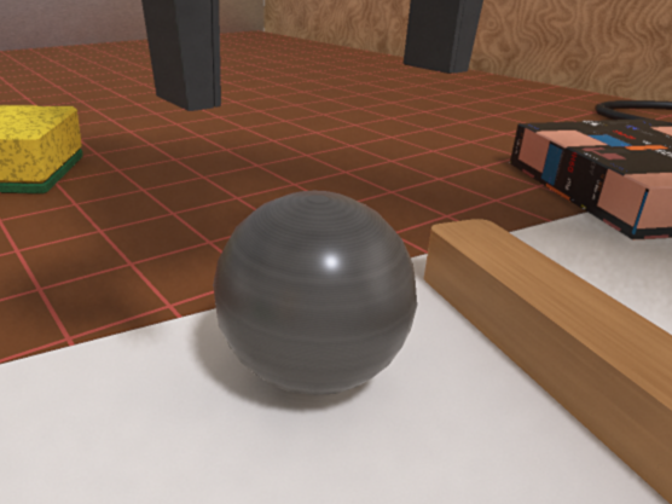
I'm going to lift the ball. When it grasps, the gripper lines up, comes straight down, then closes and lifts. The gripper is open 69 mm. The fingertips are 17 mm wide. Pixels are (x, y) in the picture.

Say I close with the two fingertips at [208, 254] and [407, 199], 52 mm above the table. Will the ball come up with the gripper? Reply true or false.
false
